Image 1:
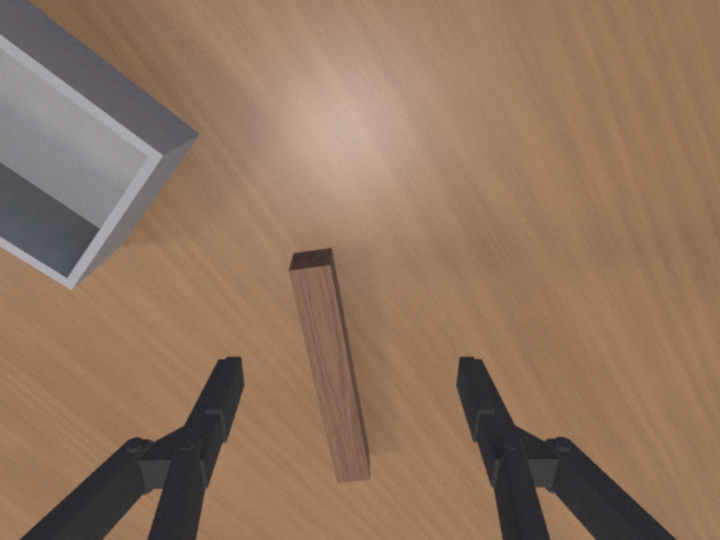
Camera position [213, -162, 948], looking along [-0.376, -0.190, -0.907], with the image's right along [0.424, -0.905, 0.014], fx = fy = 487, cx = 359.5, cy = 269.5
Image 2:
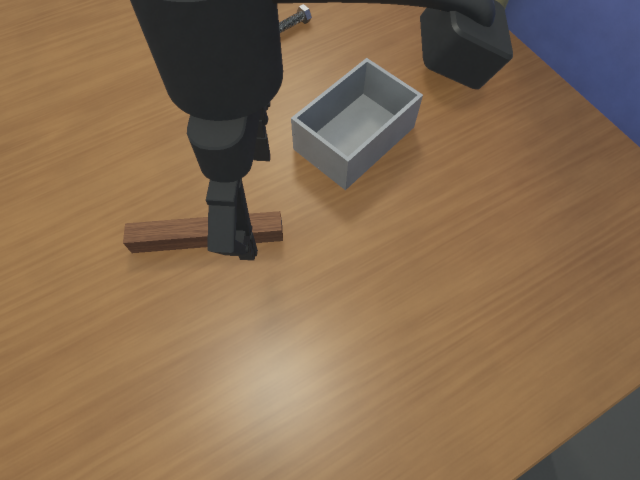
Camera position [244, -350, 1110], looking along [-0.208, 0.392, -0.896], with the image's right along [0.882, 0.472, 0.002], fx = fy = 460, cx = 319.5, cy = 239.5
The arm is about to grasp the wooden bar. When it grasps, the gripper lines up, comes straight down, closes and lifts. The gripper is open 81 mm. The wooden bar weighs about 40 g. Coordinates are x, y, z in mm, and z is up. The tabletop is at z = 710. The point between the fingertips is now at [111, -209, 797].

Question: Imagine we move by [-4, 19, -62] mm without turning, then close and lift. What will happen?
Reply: The fingers miss it, and close on air.

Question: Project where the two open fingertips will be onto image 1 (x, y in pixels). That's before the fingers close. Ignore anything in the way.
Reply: [229, 286] and [395, 287]

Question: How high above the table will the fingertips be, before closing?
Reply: 24 mm

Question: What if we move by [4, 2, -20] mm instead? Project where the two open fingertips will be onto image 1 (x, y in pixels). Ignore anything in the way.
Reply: [251, 332] and [448, 332]

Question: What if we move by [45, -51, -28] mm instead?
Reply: [409, 291] and [602, 292]

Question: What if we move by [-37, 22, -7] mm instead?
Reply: [166, 410] and [363, 410]

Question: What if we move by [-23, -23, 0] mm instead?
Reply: [278, 432] and [477, 432]
